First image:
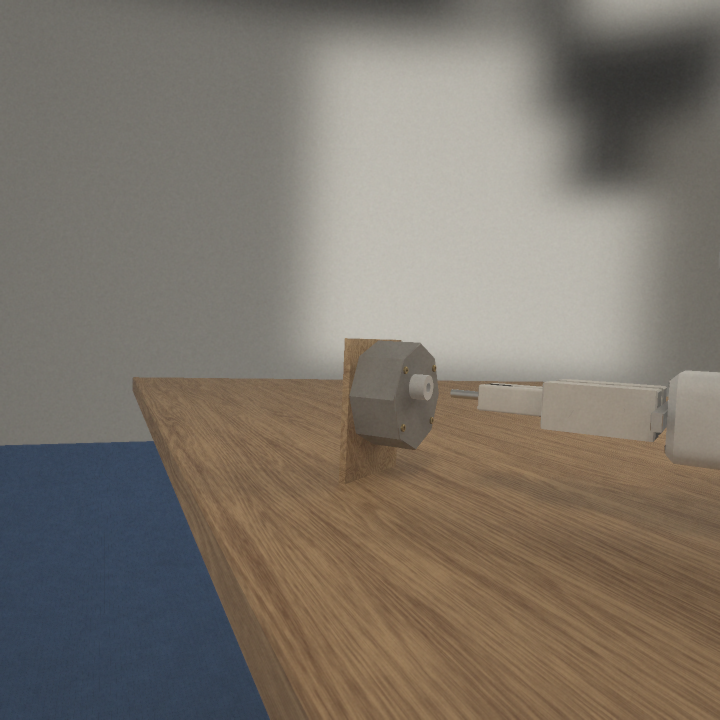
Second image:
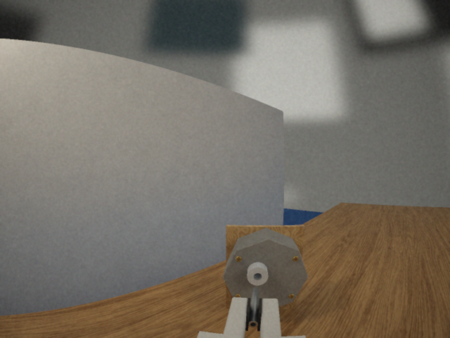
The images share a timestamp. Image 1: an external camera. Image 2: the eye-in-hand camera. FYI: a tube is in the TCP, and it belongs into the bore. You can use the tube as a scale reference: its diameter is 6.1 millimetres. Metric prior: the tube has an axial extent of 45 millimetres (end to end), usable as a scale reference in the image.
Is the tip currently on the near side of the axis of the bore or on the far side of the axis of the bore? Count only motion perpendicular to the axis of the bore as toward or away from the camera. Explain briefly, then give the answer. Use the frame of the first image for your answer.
The first image: tip at (452, 393), bore at (428, 387)
The second image: tip at (255, 290), bore at (257, 276)
Let g be the gap along the axis, d the offset away from the first image's camera, and s the offset downward in the first image
s ≈ 2.6 mm
In the first image it looks 17.4 mm out along the axis: 0.92 g + 0.39 d = 17.4
In the second image it looks -2.1 mm across the axis (right is positive): 0.98 d - 0.17 s = -2.1
Solving: g = 19.6 mm, d = -1.7 mm
=> near side
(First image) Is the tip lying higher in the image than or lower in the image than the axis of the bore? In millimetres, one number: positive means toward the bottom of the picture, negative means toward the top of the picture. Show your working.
Tip at (452, 393), bore at (428, 387)
Gap along the axis ≈ 19.6 mm
Pushed straight in, it lands at (427, 391)
Its miss has a component of 3.4 px toward the bottom of the picture
Scale that way ≈ 1.34 px/mm
Offset = 3.4 / 1.34 = 2.5 mm
=> 2.5
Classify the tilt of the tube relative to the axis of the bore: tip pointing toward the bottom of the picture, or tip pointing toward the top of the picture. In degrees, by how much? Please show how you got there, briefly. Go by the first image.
Tip at (452, 393)
10 mm back along its center line: (465, 394)
If it were straight, that would be at (465, 394)
The difference has a component of 0.0 px toward the bottom of the picture
At about 1.39 px/mm, that's 0.0 / 1.39 = 0.0 mm
Its back end leans asin(0.0 / 10) = 0° that way
=> 0°
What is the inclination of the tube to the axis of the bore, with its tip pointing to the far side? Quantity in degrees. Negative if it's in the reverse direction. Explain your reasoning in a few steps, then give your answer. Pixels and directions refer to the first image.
If it were straight, the tube would be seen about 69° from end-on
It's seen about 67° from end-on
Its back end leans 69 - 67 = 2° to the near side, so its tip points to the far side
=> 2
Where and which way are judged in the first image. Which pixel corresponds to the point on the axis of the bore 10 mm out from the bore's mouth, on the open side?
(440, 388)
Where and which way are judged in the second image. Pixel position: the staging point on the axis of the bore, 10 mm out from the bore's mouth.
(257, 282)
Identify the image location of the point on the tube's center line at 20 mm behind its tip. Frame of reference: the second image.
(254, 303)
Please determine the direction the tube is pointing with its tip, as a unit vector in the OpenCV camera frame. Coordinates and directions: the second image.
[0.16, 0.00, 0.99]
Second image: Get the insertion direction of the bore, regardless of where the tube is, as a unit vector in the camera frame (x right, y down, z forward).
[0.12, 0.00, 0.99]
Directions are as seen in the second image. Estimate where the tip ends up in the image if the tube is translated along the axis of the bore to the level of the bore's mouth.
(255, 278)
